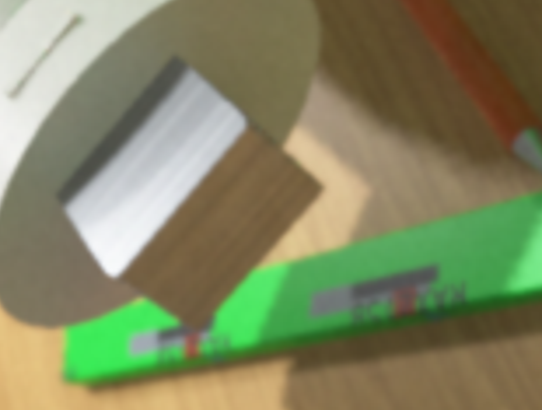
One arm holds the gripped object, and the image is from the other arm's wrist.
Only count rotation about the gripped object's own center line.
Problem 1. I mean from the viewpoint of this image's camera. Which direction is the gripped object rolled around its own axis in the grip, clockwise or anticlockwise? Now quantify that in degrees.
clockwise, 12.5°

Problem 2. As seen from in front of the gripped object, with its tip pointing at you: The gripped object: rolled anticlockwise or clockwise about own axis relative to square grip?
clockwise
